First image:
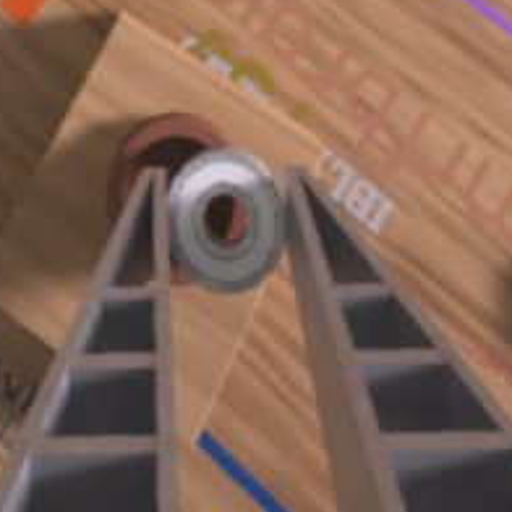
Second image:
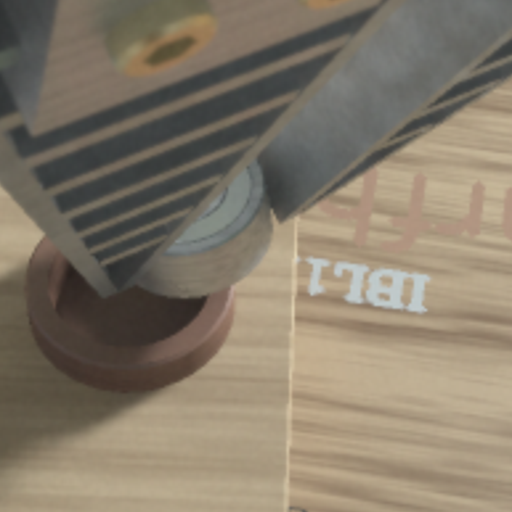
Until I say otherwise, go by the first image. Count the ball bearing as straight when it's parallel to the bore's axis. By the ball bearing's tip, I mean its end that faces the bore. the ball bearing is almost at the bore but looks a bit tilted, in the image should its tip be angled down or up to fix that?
its tip should be angled up.

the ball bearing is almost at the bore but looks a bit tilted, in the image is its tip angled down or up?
its tip is angled down.

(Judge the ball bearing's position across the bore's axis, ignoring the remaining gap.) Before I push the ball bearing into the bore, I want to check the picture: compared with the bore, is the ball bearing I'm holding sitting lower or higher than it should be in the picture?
lower

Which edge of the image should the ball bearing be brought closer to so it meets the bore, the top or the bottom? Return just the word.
top

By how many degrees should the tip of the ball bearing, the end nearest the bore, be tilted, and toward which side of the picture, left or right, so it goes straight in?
4.8° to the left

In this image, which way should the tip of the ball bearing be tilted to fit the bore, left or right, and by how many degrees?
Left, 4.8 degrees

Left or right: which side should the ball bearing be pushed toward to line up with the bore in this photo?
left

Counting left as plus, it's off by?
-7 mm
